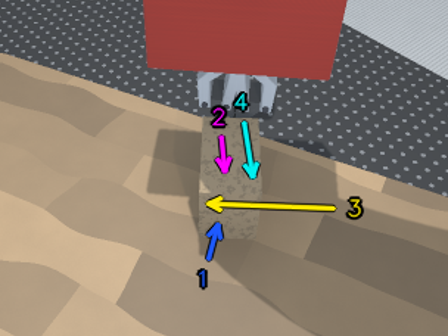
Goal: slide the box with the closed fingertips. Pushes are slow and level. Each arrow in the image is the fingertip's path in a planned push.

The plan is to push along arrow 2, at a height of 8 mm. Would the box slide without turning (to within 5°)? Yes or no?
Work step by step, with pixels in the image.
The push goes from (221, 137) to (224, 170).
In the image, it goes mostly down.
The center of mass is at (228, 177). Projected to the push's height, it's at (227, 191).
The push's line passes through the center of mass.
Pushing down, through the center of mass, slides it with almost no turn.
Answer: Yes
